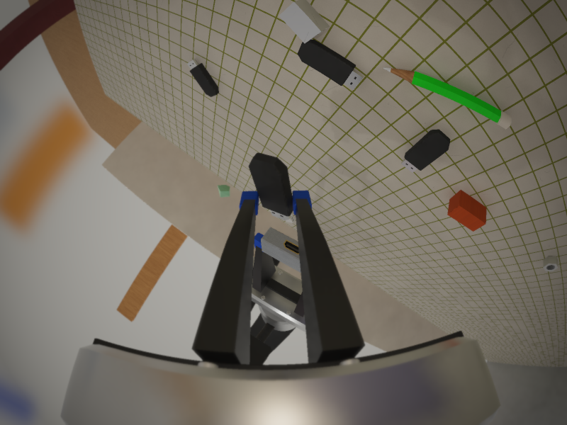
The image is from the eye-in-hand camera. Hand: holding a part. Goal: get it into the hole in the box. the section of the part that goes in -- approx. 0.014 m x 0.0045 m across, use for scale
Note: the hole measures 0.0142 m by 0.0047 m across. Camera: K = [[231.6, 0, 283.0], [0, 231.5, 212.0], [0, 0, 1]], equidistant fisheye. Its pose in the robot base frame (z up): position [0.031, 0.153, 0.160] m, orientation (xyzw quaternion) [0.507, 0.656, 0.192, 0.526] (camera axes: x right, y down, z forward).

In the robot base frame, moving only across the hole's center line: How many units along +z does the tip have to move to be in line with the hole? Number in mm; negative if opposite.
4.7
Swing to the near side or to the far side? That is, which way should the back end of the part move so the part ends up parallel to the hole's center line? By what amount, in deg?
far side, 3 deg
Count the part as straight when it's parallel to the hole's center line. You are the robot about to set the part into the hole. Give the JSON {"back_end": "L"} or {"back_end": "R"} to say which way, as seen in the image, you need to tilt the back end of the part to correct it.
{"back_end": "R"}
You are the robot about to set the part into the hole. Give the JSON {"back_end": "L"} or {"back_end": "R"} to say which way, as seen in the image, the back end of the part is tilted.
{"back_end": "L"}
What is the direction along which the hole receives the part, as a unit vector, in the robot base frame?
[0.98, 0.00, 0.18]
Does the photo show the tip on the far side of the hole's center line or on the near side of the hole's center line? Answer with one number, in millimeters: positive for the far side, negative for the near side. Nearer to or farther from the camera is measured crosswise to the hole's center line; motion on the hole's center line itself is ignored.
10.4
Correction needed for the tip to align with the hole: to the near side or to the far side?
near side
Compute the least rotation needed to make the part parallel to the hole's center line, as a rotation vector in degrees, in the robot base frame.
[1, -6, -7]
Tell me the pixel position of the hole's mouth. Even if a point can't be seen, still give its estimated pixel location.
[293, 247]
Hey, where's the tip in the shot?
[280, 215]
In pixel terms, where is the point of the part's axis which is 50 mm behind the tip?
[265, 159]
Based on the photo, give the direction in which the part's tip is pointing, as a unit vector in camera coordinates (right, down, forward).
[0.13, 0.56, 0.81]
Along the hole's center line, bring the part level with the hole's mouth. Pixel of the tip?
[279, 234]
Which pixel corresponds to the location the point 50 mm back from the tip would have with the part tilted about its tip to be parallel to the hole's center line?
[281, 156]
